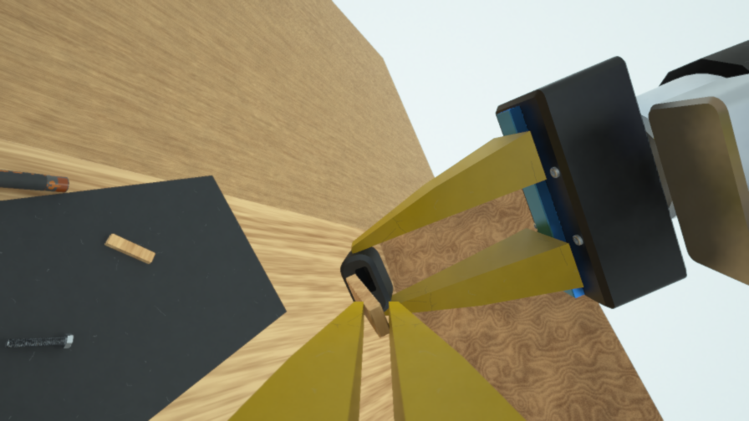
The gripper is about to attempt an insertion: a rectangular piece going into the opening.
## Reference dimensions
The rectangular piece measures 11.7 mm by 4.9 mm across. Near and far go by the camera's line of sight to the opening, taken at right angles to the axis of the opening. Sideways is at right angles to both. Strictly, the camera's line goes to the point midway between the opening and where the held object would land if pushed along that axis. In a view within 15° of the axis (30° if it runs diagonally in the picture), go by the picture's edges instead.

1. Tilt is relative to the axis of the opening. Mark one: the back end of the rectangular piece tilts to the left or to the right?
right

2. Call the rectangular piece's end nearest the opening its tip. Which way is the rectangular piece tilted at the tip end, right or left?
Left

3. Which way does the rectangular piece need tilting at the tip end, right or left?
Right

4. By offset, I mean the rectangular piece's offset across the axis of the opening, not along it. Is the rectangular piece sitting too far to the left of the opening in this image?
Yes

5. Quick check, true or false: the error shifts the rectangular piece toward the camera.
False

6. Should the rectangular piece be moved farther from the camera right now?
No

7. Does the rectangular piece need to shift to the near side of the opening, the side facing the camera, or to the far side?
near

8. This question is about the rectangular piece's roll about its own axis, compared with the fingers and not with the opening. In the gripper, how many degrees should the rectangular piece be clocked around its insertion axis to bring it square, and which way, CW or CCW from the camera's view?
22° CW

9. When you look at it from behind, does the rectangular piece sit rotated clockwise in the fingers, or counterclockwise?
counterclockwise

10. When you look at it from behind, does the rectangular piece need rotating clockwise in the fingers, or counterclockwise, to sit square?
clockwise

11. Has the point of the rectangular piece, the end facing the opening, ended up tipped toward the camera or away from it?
Away from it

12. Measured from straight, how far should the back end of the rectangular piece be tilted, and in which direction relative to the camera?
18°, away from the camera

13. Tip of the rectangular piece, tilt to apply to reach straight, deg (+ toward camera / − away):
18°
